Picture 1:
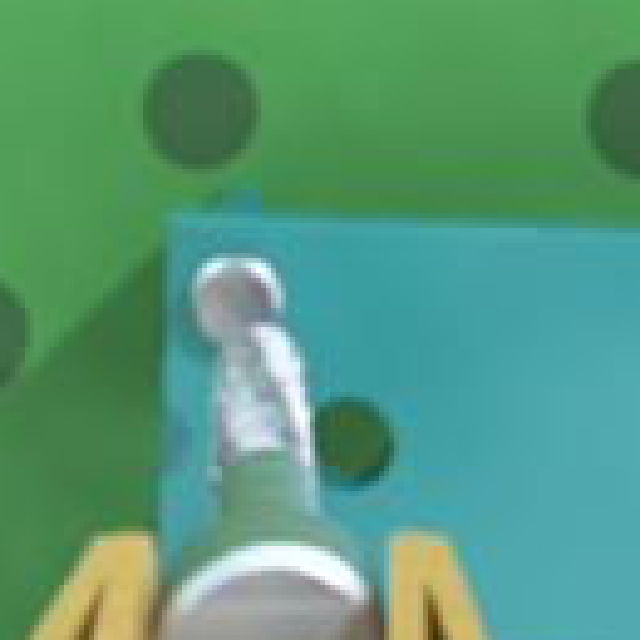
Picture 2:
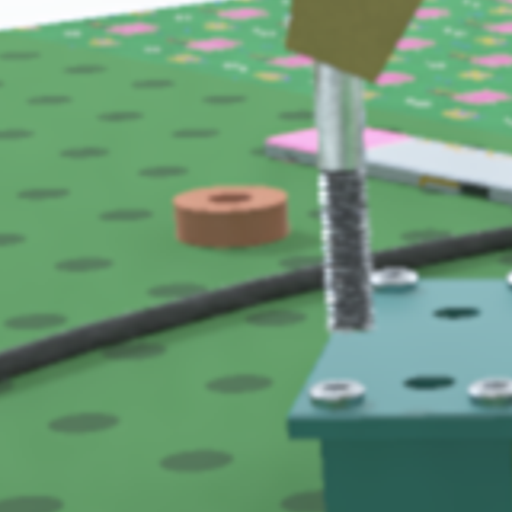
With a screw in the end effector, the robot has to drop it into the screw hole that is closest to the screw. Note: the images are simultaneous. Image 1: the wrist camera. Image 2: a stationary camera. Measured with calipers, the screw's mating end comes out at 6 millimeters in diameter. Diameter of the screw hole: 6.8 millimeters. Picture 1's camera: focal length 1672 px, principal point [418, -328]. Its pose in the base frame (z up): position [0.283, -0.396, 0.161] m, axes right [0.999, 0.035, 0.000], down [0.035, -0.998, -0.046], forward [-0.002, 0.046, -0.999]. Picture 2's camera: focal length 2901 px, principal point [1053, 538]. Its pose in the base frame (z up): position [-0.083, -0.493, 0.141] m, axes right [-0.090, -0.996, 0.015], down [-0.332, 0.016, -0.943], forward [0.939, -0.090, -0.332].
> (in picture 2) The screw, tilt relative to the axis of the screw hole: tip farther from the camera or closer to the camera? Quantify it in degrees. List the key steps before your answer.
If it were straight, the screw would be seen about 75° from end-on
It's seen about 81° from end-on
Its rear end leans 81 - 75 = 6° farther from the camera, so its tip points closer to the camera
=> Closer, 6°
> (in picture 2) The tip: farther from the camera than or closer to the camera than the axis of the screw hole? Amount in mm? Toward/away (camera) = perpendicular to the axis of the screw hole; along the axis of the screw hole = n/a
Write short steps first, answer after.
Picture 2: tip at [352, 330], screw hole at [429, 382]
Picture 1: tip at [258, 368], screw hole at [347, 444]
Let g be the gap along the axis, d the offset away from picture 2's camera, and s the offset to the right in picture 2
s ≈ -9.1 mm
In picture 2 it looks 7.0 mm out along the axis: 0.96 g + 0.28 d = 7.0
In picture 1 it looks -6.6 mm across the axis (right is positive): 0.98 d + 0.2 s = -6.6
Solving: g = 8.7 mm, d = -4.9 mm
=> Closer, 4.9 mm
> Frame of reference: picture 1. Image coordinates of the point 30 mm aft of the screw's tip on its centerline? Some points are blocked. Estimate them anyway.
[267, 583]
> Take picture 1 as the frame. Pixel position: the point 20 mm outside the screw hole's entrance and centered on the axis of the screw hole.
[333, 578]
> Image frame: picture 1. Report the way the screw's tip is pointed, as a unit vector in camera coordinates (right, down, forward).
[-0.11, 0.05, 0.99]
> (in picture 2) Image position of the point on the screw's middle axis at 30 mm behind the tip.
[338, 87]
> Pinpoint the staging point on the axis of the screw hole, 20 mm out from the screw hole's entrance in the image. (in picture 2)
[420, 229]
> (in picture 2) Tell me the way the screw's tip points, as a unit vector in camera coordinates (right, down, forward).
[0.00, 0.97, 0.23]
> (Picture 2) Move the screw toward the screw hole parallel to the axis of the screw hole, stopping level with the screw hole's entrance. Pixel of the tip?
[356, 396]
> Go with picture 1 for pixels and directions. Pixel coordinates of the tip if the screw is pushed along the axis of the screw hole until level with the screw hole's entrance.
[269, 325]
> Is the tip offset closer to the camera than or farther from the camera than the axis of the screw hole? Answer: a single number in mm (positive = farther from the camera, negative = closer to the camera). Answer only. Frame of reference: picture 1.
-7.5
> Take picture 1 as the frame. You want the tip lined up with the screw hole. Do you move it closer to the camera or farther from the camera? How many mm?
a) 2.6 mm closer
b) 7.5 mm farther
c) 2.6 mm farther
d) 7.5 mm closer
b
